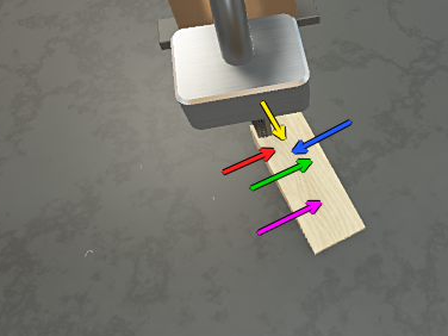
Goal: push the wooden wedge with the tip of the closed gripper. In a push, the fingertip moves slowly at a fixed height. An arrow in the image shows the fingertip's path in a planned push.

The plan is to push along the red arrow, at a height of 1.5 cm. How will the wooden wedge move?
It slides, and turns clockwise by about 10° (seen from above).
